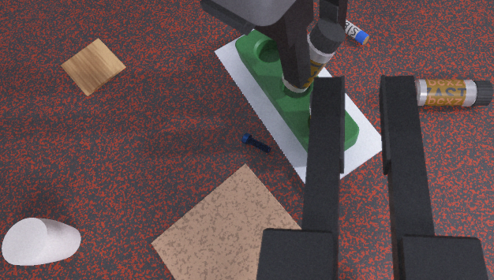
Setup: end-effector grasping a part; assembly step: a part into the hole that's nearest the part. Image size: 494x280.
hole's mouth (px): [295, 84]
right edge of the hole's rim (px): [310, 81]
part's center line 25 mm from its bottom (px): [308, 62]
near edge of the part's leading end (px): [296, 92]
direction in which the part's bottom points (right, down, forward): [-0.45, 0.49, 0.74]
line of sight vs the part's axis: 45 degrees
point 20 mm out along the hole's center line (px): [294, 71]
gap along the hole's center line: 8.7 mm
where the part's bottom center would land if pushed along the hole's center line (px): [294, 87]
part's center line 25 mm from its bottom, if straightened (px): [291, 65]
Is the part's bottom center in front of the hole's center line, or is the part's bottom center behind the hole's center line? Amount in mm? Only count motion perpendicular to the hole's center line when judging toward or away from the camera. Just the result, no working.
3.0 mm in front
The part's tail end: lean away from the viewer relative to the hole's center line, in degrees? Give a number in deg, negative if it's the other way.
7
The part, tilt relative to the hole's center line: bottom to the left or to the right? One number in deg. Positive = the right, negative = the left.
-30
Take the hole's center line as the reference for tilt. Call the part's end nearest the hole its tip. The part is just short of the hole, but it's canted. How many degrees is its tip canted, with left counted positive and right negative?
+30°
